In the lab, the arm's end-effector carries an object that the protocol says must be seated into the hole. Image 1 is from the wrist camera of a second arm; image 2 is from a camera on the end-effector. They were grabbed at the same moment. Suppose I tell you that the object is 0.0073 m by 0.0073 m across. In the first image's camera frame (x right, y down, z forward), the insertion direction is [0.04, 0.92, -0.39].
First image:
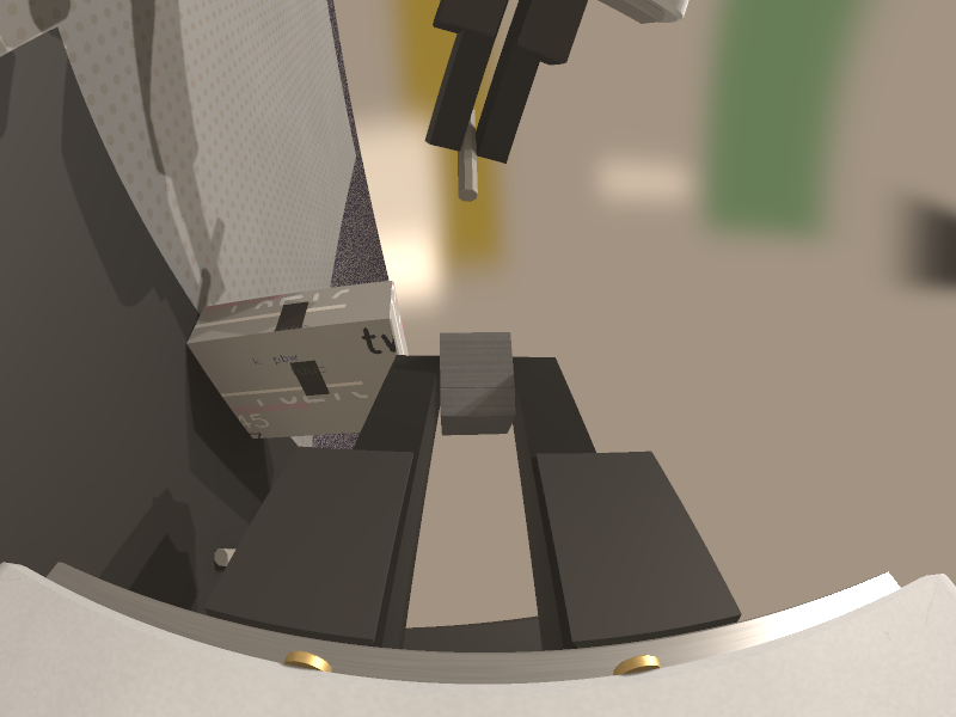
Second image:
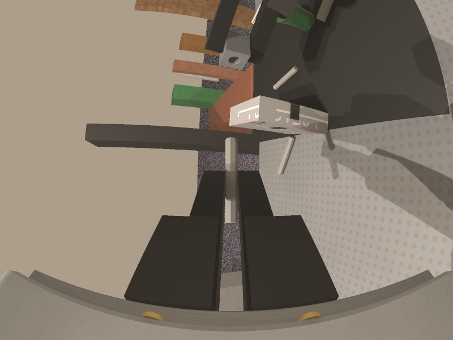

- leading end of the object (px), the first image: (467,195)
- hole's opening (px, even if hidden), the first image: (473,347)
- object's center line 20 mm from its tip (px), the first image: (467,160)
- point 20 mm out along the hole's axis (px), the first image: (471,291)
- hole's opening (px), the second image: (234,60)
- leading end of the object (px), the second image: (231,139)
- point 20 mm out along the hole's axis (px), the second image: (234,79)
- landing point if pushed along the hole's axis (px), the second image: (232,63)
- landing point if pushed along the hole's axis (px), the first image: (473,352)
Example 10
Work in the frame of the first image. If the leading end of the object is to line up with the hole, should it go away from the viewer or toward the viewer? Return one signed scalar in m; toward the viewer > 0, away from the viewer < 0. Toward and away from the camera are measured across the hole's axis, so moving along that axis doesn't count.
0.0033
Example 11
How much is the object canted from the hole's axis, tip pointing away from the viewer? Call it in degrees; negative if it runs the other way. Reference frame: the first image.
5
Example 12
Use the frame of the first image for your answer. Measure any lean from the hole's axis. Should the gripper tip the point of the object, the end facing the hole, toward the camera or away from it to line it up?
Toward the camera
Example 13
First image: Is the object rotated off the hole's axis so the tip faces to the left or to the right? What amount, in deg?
1° left
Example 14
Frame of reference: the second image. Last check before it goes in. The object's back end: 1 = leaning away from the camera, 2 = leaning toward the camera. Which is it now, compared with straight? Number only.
2
